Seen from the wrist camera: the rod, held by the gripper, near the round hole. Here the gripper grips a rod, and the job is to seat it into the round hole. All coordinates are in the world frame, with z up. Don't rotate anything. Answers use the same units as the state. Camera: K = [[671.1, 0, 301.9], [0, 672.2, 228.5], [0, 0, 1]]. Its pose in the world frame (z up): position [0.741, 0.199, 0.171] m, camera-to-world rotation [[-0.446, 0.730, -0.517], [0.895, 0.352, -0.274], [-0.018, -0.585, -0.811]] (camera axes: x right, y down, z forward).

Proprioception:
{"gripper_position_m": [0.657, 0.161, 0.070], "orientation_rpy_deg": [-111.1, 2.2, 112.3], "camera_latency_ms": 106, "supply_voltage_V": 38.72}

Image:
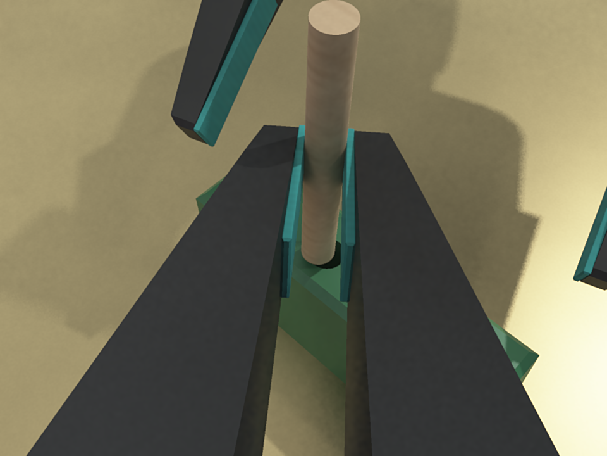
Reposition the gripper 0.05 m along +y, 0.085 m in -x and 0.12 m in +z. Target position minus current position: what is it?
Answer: [-0.085, 0.050, 0.120]
